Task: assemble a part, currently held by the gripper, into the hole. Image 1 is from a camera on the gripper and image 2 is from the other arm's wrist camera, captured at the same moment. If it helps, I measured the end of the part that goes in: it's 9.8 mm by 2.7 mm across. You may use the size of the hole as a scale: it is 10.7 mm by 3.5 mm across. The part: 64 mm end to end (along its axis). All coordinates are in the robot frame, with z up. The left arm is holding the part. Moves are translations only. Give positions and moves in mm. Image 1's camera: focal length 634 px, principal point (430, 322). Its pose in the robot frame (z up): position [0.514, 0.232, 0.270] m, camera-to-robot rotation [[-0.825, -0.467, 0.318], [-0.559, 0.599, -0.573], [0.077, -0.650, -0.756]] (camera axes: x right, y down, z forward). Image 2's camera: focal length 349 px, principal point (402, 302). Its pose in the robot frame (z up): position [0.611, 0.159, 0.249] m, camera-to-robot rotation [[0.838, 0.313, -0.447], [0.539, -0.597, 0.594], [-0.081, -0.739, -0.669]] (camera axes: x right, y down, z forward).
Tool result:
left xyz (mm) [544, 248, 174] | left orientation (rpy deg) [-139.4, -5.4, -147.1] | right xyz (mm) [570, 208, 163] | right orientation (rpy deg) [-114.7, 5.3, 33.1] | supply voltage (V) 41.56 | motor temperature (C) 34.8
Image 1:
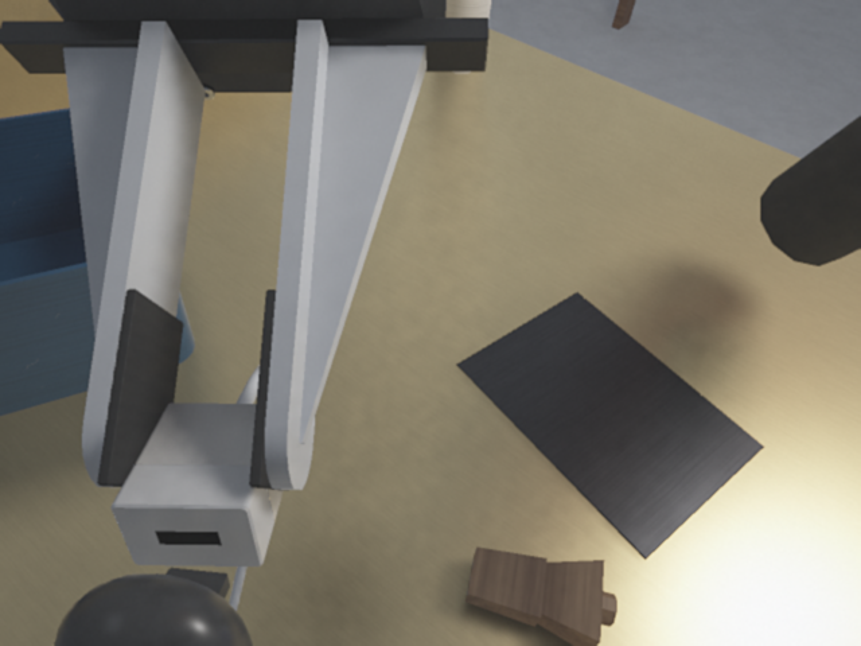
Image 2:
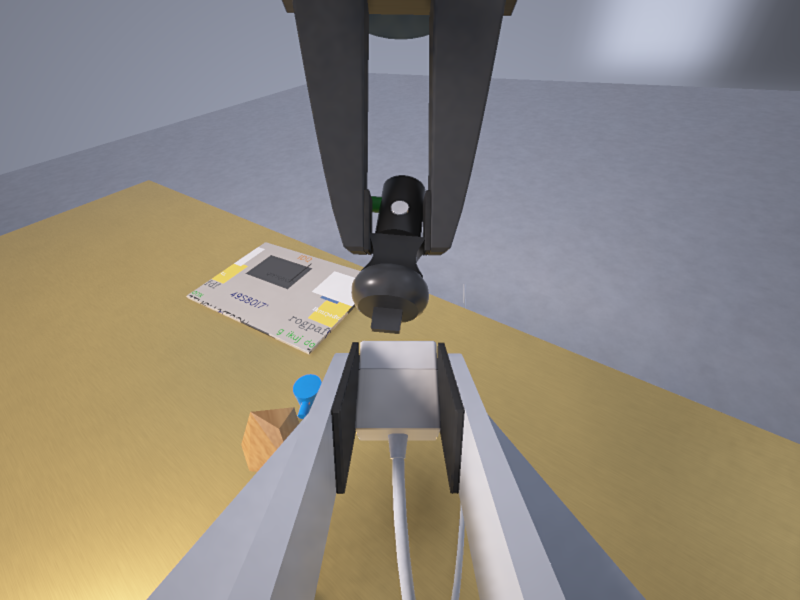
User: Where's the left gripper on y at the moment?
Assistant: 248 mm
